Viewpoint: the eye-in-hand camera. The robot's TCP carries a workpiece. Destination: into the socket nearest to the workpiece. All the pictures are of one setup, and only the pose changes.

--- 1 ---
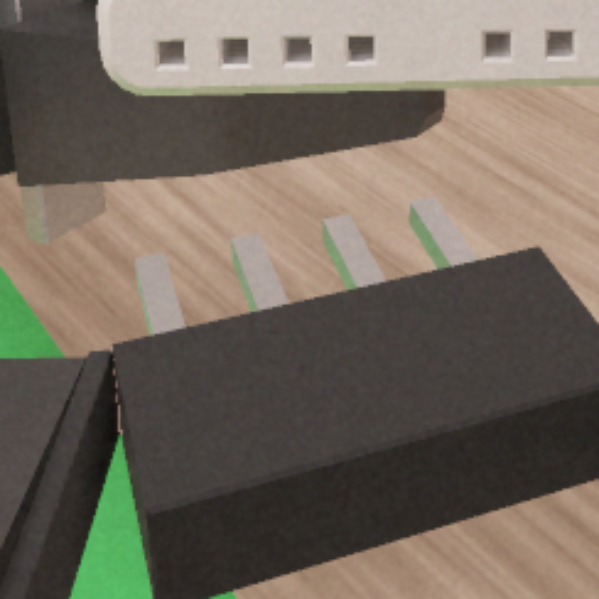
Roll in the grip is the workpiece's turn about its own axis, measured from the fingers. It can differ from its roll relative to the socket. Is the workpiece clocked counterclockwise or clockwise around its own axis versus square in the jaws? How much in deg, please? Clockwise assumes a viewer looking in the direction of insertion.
clockwise, 2°
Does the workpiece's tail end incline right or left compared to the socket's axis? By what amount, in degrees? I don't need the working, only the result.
right, 20°
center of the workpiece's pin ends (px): [291, 237]
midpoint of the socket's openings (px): [266, 52]
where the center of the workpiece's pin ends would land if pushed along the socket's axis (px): [311, 53]

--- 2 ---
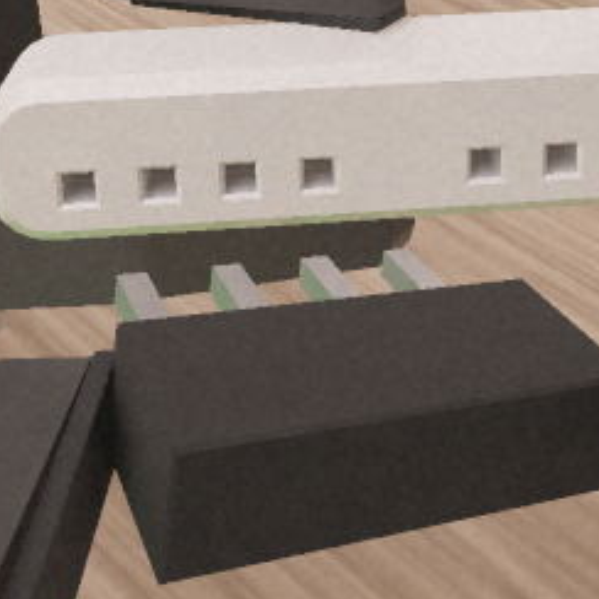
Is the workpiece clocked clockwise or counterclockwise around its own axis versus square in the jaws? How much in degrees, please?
clockwise, 9°
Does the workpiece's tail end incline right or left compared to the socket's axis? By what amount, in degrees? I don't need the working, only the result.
right, 20°
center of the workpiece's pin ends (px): [269, 273]
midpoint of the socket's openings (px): [199, 182]
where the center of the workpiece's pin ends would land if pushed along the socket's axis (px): [267, 180]

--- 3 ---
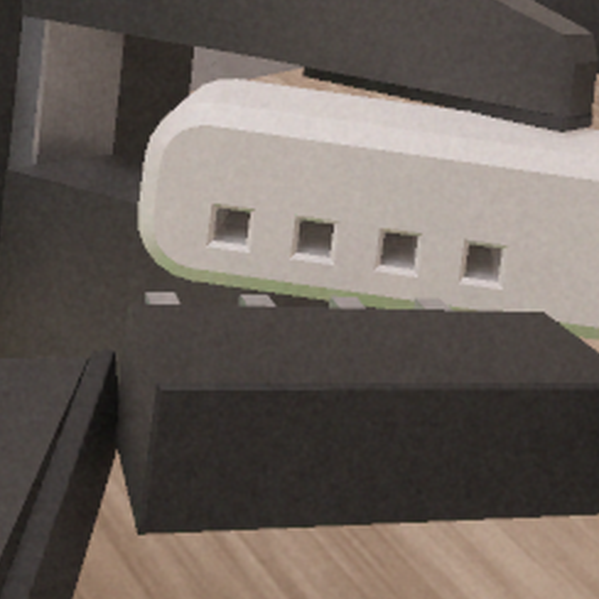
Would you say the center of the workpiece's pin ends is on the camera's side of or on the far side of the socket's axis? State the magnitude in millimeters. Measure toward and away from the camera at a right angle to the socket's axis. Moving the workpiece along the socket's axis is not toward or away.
far side, 3.6 mm
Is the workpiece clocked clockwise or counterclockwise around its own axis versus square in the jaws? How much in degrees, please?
clockwise, 9°
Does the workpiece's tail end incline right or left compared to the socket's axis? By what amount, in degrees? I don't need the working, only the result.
right, 20°
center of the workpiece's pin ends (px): [297, 309]
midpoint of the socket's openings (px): [356, 246]
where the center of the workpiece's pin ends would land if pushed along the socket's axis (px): [306, 274]

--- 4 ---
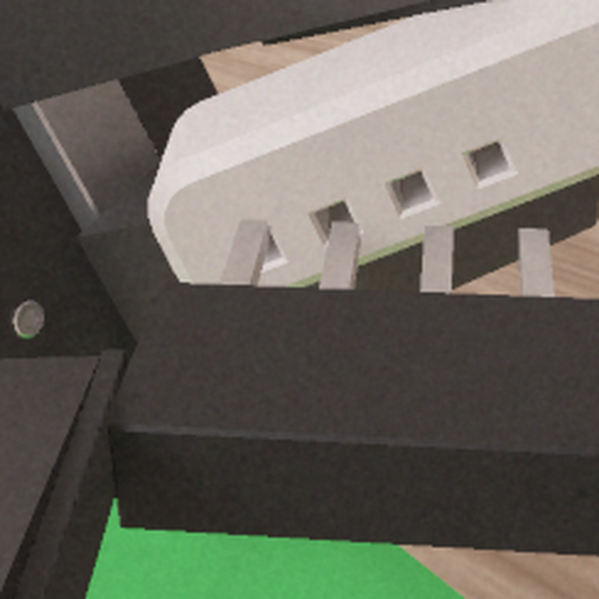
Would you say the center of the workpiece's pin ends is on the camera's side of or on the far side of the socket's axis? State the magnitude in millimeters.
camera's side, 3.4 mm
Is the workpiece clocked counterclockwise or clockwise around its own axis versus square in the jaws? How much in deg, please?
0°
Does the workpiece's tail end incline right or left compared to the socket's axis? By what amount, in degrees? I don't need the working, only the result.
left, 7°
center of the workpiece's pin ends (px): [392, 235]
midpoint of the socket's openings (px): [373, 208]
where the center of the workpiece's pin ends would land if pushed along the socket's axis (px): [387, 174]

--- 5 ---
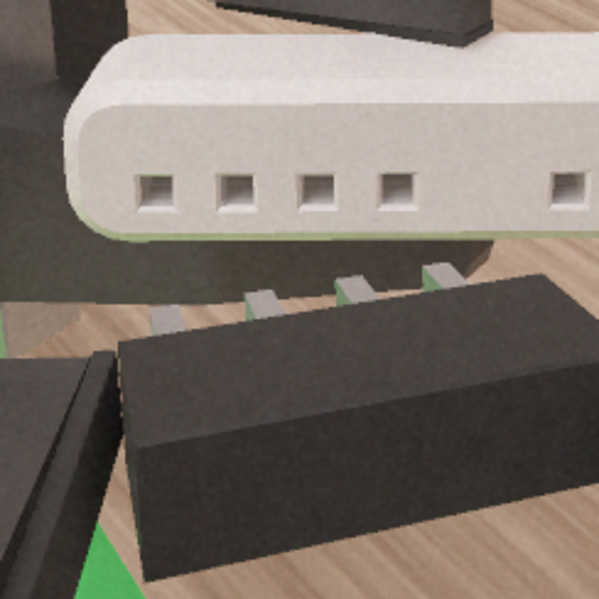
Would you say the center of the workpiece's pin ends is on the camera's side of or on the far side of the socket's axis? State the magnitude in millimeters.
far side, 1.8 mm
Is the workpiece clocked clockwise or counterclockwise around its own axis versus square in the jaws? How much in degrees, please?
counterclockwise, 1°
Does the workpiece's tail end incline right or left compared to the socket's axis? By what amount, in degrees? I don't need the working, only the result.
right, 15°
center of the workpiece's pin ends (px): [304, 297]
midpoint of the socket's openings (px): [277, 192]
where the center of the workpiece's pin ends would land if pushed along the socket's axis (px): [311, 213]

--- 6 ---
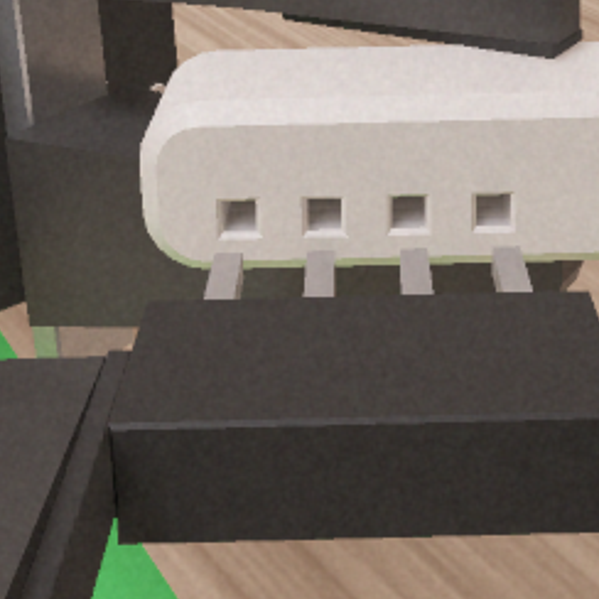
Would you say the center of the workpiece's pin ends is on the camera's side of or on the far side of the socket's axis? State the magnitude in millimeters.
0.0 mm
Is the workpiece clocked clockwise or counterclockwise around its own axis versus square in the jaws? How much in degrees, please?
0°
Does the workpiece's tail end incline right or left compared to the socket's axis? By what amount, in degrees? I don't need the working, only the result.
0°
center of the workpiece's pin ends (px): [367, 262]
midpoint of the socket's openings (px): [366, 215]
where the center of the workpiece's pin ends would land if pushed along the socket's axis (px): [366, 215]

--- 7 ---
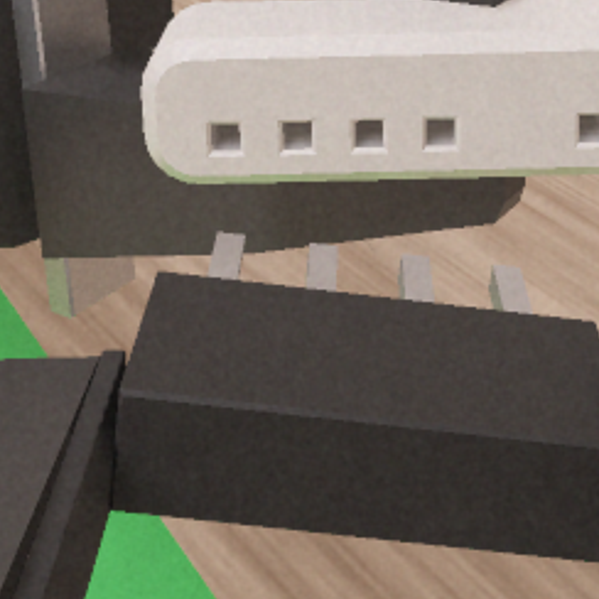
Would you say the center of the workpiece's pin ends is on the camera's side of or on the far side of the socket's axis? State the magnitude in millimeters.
camera's side, 0.6 mm
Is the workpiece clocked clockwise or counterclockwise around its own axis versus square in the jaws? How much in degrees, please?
clockwise, 9°
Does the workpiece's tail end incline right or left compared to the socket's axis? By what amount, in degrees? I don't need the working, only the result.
0°
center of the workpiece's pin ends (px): [367, 262]
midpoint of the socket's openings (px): [333, 136]
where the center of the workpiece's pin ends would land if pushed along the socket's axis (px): [364, 131]

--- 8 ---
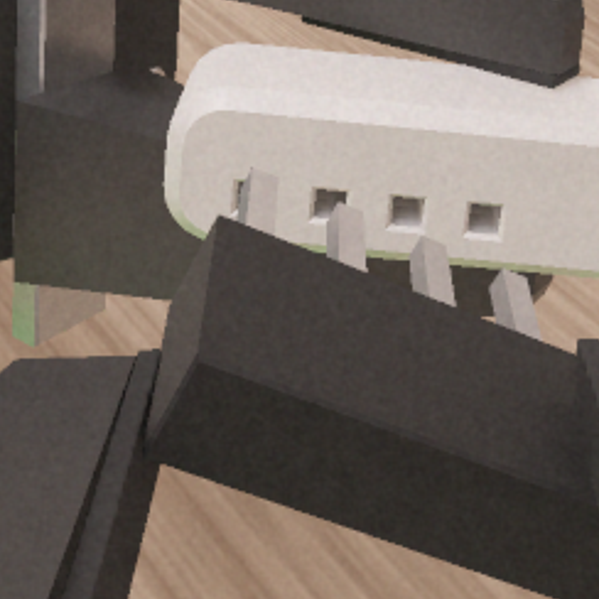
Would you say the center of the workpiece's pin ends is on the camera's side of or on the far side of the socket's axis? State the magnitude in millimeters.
camera's side, 6.4 mm
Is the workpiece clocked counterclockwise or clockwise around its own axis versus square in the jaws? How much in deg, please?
clockwise, 28°
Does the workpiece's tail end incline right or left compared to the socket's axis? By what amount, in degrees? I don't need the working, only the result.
right, 1°
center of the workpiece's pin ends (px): [386, 234]
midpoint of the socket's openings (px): [368, 210]
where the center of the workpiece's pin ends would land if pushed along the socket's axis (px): [381, 151]
